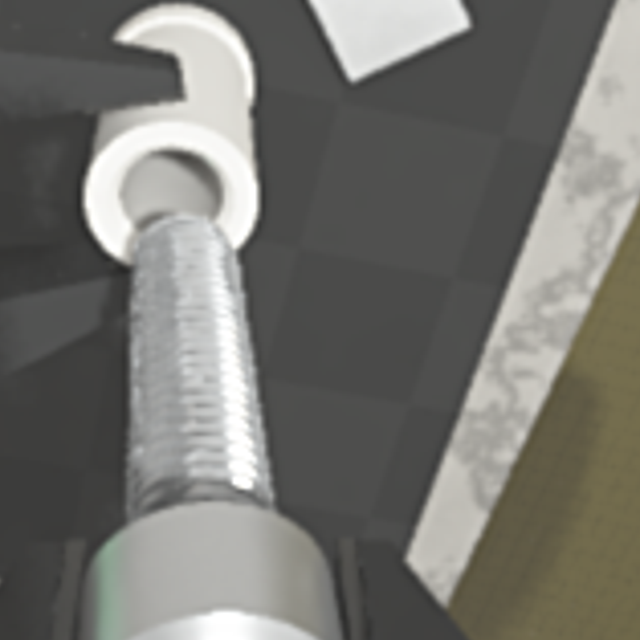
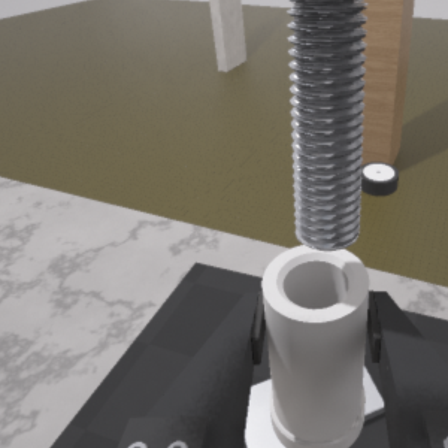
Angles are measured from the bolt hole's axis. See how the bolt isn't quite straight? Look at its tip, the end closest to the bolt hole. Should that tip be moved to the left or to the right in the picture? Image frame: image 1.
Right
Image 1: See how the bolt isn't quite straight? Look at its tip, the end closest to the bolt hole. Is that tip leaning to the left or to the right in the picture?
Left
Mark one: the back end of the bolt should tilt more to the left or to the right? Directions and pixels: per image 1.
left
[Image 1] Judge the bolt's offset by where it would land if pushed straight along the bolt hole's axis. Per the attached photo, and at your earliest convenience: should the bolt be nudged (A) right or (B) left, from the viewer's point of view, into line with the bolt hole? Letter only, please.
B
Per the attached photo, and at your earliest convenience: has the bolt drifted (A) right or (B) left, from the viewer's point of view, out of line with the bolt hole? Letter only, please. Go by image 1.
A
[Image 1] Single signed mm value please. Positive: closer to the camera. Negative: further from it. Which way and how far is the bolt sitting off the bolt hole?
-3.4
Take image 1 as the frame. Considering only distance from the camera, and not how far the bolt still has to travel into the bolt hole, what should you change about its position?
Move it closer to the camera
